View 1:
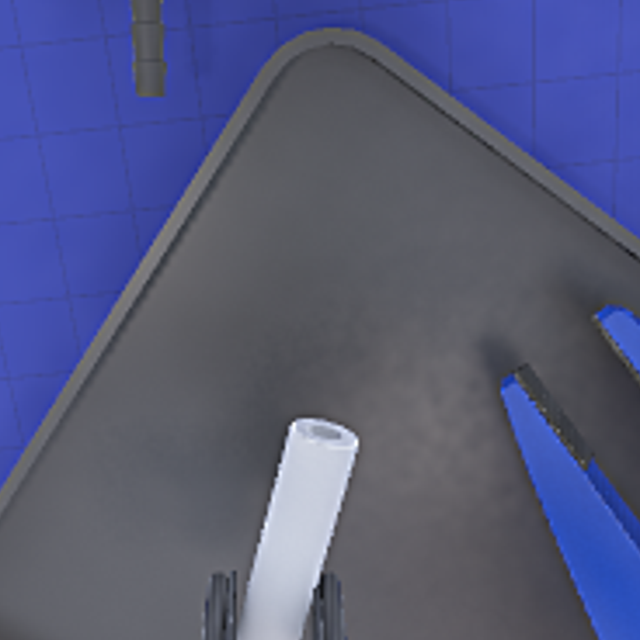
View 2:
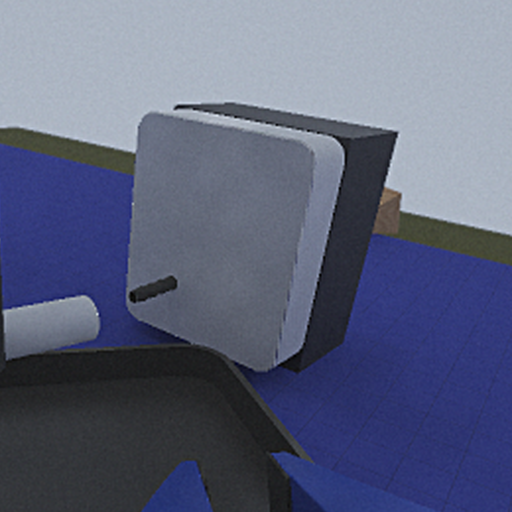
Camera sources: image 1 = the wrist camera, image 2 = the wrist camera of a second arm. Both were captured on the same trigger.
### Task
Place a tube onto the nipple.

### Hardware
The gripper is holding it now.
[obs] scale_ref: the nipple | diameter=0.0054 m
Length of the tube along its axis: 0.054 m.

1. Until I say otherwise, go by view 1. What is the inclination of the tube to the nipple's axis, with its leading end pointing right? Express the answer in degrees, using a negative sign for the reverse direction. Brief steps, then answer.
Leading end at (325,432)
30 mm back along its center line: (281,589)
If it were straight, that would be at (321,593)
The difference has a component of 40.7 px left
At about 5.78 px/mm, that's 40.7 / 5.78 = 7.0 mm
Its tail end leans asin(7.0 / 30) = 13° that way, so its leading end points right
So: 13
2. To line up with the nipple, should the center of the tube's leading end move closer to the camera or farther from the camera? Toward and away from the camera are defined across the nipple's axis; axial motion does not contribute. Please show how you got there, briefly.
View 1: leading end at (325,432), nipple at (150,97)
View 2: leading end at (88,317), nipple at (133,296)
Let g be the gap along the axis, d the offset away from view 1's camera, and s the offset to the right in view 1
s ≈ 26.9 mm
In view 1 it looks 50.5 mm out along the axis: 1.0 g - 0.03 d = 50.5
In view 2 it looks 1.0 mm across the axis (down is positive): 0.82 d + 0.57 s = 1.0
Solving: g = 50.0 mm, d = -17.5 mm
So: Farther
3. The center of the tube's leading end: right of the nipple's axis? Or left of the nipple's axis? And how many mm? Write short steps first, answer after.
Leading end at (325,432), nipple at (150,97)
Gap along the axis ≈ 49.9 mm
Pushed straight on, it lands at (332,101)
Its miss has a component of 181.3 px right
Scale that way ≈ 6.75 px/mm
Offset = 181.3 / 6.75 = 26.9 mm
So: 26.9 mm right
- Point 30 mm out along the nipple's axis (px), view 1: (159,287)
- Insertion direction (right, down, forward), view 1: [0.01, -0.92, -0.39]
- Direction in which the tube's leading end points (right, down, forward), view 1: [0.24, -0.90, -0.37]
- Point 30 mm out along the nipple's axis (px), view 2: (68,320)
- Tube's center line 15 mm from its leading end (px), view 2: (33,329)
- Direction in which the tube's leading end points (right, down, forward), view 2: [0.80, -0.23, 0.56]
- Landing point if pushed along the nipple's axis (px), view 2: (204,274)
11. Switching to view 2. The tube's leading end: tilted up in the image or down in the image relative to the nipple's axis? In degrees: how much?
7° down
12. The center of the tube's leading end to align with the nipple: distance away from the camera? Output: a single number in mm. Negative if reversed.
32.0
